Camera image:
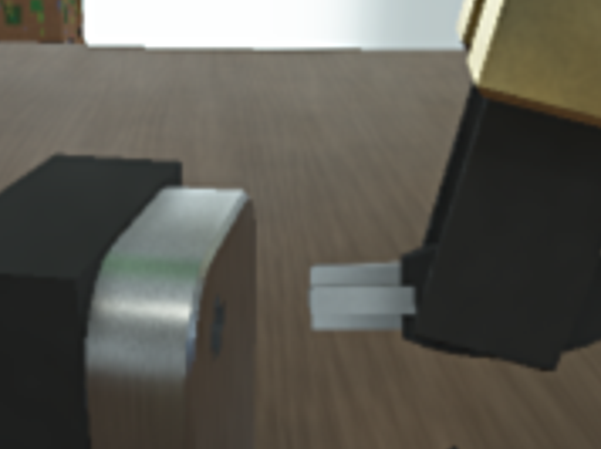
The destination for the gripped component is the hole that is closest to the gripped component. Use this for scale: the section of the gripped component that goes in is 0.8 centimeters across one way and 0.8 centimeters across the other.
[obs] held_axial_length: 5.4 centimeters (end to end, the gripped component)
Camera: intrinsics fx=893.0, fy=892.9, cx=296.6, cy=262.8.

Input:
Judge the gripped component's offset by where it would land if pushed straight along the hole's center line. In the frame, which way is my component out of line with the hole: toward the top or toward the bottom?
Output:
top
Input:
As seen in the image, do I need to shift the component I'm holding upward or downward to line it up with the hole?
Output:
downward
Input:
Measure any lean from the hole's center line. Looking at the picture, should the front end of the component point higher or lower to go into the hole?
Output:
higher
